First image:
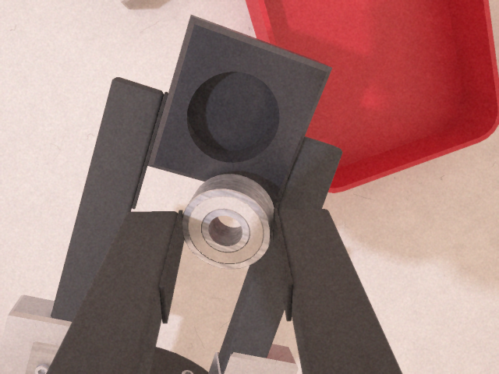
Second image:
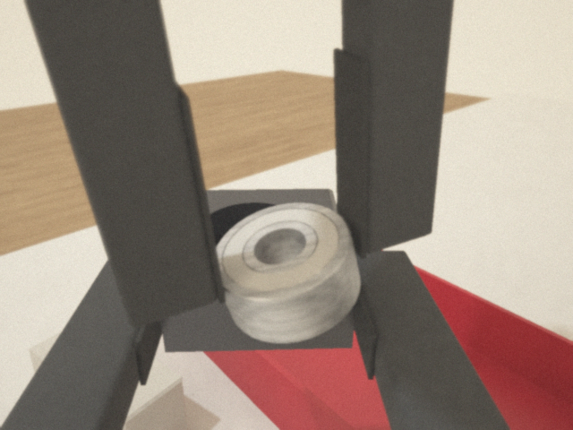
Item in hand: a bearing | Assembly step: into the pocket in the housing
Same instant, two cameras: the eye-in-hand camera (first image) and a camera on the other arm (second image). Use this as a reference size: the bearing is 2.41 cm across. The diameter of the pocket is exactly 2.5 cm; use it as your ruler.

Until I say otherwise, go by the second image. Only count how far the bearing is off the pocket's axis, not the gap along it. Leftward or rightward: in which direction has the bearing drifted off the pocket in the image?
Rightward
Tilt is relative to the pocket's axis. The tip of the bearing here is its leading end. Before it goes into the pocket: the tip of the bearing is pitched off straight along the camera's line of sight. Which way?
Away from the lens
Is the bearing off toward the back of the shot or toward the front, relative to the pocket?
Toward the front
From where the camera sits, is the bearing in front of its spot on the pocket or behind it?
in front
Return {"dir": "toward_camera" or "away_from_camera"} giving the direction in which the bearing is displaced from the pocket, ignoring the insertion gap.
{"dir": "toward_camera"}
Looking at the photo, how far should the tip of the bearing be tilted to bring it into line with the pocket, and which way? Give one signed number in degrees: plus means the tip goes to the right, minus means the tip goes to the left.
-14.2°
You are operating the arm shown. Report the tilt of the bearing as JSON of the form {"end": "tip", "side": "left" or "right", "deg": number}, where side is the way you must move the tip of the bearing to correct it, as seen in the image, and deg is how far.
{"end": "tip", "side": "left", "deg": 14.2}
